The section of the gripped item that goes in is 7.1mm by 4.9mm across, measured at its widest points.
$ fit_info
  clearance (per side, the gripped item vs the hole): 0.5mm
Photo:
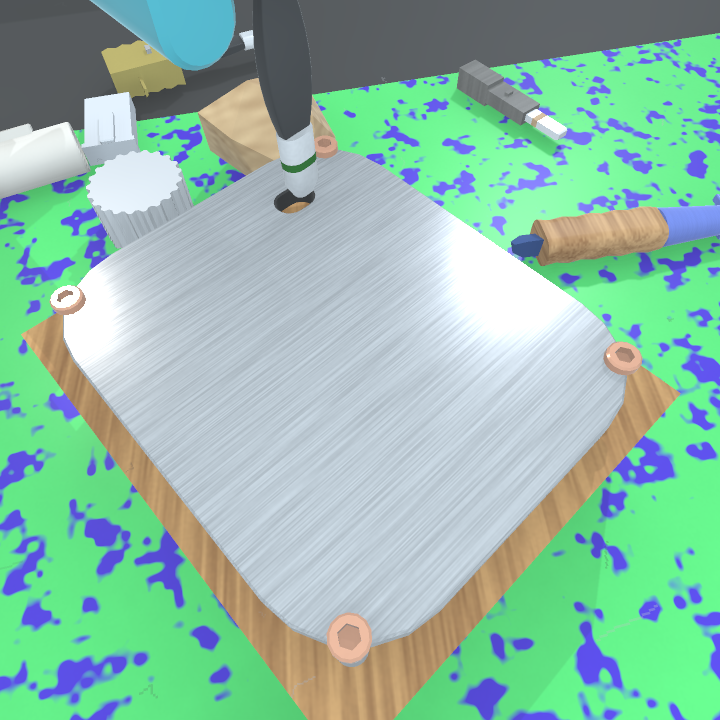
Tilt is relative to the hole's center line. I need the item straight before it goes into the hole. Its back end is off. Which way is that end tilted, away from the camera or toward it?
Away from the camera.
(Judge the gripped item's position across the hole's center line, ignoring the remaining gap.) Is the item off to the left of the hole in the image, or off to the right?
It's off to the right.
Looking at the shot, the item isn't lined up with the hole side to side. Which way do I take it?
Left
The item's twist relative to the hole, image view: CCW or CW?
CCW
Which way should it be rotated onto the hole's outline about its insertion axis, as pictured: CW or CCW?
CW
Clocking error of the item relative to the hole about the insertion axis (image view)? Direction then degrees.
CCW 4.4 deg
